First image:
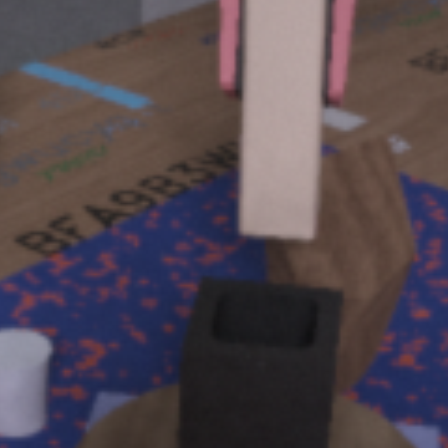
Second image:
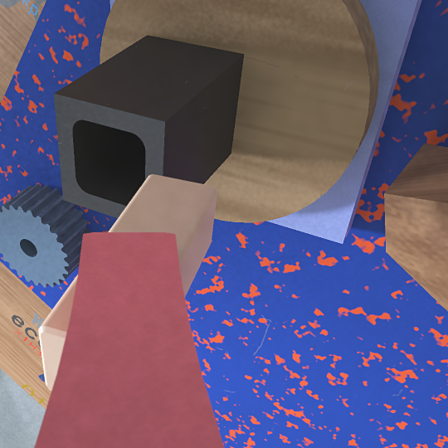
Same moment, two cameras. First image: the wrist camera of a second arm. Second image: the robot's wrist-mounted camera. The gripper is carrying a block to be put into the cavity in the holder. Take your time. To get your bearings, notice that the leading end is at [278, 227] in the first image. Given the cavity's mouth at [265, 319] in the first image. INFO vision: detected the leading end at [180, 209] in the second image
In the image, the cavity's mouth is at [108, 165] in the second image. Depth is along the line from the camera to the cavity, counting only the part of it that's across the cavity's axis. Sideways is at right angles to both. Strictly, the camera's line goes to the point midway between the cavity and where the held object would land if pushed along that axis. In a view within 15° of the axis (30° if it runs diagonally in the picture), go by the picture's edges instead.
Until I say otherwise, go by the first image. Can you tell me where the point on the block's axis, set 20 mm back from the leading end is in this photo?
[282, 132]
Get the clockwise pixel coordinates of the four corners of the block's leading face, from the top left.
[248, 214], [314, 219], [311, 240], [241, 235]
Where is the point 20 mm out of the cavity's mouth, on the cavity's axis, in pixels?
[270, 227]
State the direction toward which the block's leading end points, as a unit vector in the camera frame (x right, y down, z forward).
[0.03, 0.89, 0.46]
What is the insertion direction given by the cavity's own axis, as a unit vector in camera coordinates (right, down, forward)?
[0.05, 0.81, 0.59]
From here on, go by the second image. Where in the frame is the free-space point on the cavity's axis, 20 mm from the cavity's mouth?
[61, 205]
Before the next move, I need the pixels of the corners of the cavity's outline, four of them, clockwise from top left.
[71, 116], [145, 136], [144, 211], [76, 190]
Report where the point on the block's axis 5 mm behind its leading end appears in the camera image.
[173, 221]
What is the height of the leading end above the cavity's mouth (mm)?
8.3
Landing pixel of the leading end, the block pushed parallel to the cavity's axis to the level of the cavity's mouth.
[196, 191]
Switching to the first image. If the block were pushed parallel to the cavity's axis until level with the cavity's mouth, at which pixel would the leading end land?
[276, 262]
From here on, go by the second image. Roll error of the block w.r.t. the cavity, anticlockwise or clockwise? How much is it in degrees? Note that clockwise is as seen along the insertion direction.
0°
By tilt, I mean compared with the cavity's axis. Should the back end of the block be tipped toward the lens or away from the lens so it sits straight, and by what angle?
Away from the lens, 6°
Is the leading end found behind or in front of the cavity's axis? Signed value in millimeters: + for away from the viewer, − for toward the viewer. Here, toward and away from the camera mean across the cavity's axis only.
-14.1
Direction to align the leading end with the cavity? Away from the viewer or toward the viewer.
away
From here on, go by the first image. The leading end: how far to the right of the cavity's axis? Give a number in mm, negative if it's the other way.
1.6
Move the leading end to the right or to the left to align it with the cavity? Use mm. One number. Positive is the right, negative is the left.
-1.6
